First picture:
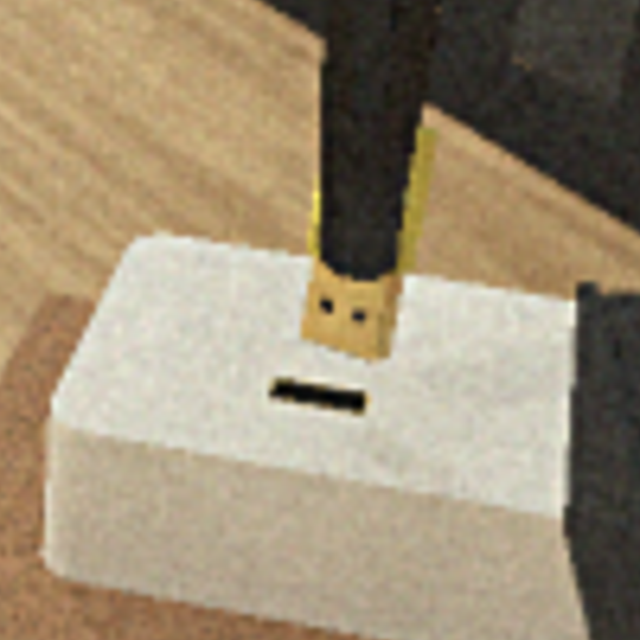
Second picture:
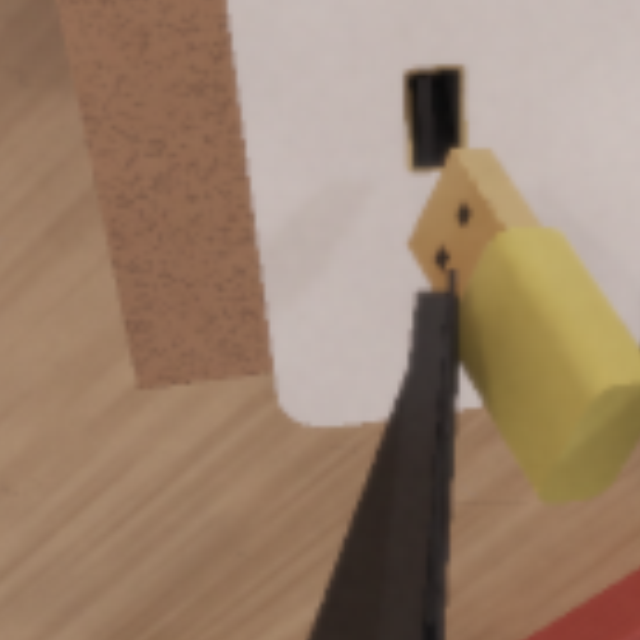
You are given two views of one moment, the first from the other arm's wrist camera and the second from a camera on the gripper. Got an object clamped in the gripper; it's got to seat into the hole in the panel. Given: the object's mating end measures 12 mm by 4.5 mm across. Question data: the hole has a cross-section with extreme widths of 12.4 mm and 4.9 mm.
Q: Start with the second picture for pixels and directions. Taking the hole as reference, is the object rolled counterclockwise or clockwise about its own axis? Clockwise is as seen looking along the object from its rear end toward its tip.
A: clockwise
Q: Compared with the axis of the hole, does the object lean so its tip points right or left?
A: left
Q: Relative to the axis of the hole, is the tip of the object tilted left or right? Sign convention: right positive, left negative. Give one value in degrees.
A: -15.4
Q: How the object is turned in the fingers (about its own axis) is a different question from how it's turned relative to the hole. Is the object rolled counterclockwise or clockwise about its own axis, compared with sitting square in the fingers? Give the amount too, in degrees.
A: clockwise, 26.5°
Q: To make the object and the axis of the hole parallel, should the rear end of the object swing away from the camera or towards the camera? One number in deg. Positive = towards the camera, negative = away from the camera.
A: 3.4
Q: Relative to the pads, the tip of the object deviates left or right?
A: left
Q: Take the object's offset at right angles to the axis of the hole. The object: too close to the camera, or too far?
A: Too far
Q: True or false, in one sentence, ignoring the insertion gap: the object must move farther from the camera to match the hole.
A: False, it must not move farther from the camera.
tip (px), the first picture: x=344, y=348
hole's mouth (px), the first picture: x=319, y=396
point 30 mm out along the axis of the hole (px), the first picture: x=343, y=200
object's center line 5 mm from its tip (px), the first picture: x=350, y=313
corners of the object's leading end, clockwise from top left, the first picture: x=297, y=338, x=315, y=334, x=391, y=358, x=374, y=364
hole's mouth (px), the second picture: x=435, y=120
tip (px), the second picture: x=447, y=196
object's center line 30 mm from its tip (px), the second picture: x=595, y=432
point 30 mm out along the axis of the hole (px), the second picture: x=484, y=355
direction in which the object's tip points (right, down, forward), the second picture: [-0.44, -0.60, 0.67]
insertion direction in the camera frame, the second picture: [-0.18, -0.63, 0.75]
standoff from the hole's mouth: 8.1 mm
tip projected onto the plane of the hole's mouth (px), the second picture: x=436, y=139
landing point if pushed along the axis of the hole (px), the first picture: x=337, y=399
